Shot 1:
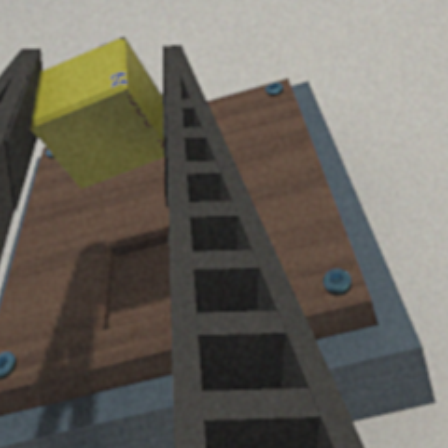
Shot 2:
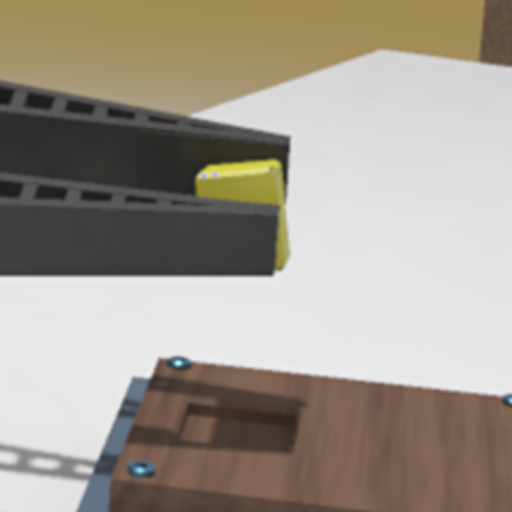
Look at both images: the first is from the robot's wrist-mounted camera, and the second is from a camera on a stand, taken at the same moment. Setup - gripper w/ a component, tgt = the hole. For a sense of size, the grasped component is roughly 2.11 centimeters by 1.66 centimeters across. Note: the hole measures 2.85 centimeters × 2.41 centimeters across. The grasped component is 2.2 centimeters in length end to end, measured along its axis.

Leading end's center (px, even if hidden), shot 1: (126, 145)
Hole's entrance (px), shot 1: (161, 268)
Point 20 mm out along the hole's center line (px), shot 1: (133, 207)
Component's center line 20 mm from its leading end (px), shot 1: (82, 84)
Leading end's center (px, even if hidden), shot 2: (249, 268)
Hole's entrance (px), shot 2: (236, 423)
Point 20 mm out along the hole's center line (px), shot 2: (243, 336)
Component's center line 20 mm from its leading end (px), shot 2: (239, 177)
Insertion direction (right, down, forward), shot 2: [-0.04, 0.98, 0.18]
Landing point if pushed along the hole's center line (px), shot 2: (237, 429)
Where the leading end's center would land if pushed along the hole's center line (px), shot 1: (177, 263)
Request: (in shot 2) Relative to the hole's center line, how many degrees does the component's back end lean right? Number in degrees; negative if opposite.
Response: -10
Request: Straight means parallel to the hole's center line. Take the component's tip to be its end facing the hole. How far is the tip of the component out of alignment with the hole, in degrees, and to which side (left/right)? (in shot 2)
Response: 10 degrees, right
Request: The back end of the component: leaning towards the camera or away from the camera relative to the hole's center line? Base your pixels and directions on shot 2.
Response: Away
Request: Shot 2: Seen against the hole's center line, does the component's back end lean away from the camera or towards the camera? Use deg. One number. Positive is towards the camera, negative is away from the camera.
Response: -8
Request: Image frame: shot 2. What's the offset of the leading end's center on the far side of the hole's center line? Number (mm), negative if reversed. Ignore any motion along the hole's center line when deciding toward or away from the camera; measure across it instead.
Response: -4.1
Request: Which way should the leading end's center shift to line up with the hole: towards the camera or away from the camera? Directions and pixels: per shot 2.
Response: Away
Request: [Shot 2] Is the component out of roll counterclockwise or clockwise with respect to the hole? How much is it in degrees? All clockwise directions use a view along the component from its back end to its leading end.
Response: 0°
